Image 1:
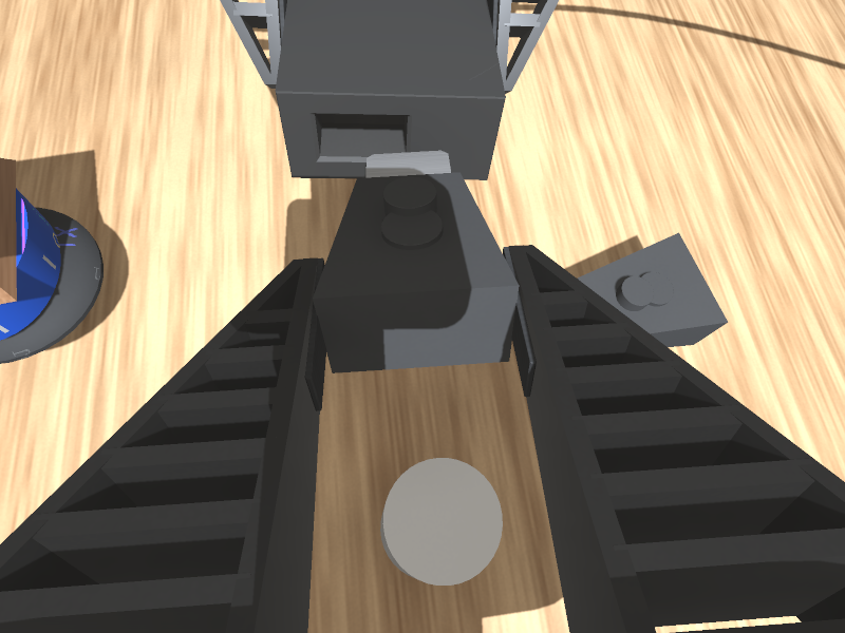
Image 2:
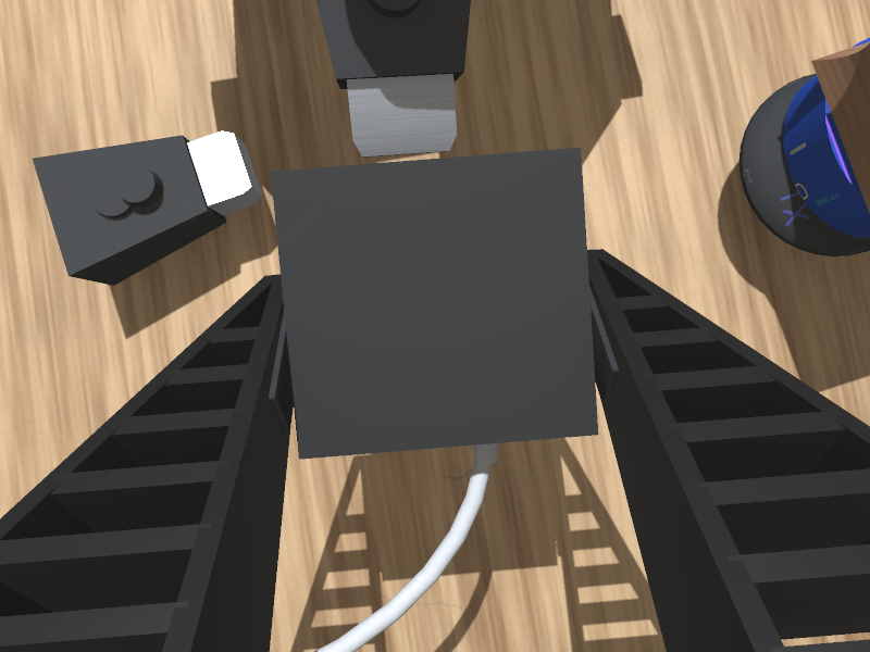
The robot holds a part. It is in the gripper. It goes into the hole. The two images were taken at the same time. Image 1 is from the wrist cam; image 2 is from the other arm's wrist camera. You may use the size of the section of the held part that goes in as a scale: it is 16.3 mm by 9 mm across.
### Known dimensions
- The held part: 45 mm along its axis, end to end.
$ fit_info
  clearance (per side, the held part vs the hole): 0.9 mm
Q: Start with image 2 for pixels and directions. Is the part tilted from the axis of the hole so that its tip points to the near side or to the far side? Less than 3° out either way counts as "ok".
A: Far side
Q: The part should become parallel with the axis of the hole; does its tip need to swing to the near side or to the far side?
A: Near side
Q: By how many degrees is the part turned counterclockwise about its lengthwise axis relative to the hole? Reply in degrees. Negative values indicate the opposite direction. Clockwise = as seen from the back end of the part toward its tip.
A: +5
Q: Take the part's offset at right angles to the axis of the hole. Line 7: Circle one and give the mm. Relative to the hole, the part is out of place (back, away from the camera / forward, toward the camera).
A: Back, away from the camera, 4 mm
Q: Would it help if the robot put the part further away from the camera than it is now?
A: No
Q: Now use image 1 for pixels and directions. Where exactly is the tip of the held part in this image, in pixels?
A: (408, 168)
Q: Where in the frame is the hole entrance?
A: (362, 139)
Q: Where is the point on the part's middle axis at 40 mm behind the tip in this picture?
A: (417, 308)
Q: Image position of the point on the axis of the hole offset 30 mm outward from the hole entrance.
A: (361, 257)
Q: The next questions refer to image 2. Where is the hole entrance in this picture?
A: (465, 170)
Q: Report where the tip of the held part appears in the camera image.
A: (405, 154)
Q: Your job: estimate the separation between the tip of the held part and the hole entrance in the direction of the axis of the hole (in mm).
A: 4 mm
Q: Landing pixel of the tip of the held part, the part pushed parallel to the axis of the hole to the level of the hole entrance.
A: (407, 179)
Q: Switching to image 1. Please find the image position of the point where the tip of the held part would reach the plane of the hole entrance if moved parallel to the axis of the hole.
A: (407, 154)
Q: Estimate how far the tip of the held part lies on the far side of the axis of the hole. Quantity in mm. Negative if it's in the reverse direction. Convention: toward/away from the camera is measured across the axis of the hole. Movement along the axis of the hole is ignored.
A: +4
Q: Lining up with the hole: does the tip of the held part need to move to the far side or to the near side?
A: Near side
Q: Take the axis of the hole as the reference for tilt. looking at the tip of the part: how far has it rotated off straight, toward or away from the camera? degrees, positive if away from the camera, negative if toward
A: +12°
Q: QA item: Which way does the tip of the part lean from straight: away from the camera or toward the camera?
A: The tip leans 12° away from the camera.
